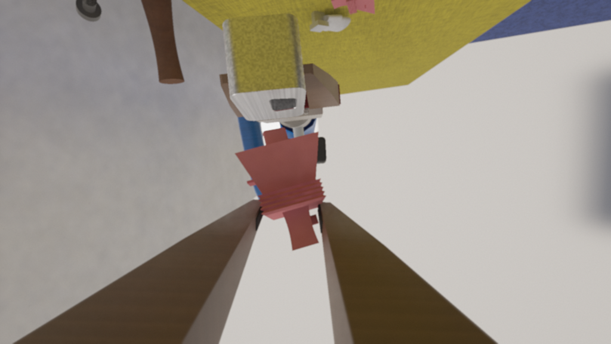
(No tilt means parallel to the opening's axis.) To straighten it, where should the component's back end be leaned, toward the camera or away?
It should be leaned away from the camera.

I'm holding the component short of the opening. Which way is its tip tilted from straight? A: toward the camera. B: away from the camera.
B

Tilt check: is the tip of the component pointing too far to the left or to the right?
left

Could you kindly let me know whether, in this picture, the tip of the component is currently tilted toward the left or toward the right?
The tip is tilted toward the left.

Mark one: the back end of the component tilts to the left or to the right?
right

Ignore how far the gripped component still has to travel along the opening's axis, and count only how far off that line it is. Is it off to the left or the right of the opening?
left

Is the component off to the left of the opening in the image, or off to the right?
It's off to the left.

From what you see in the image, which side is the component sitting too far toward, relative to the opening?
The left
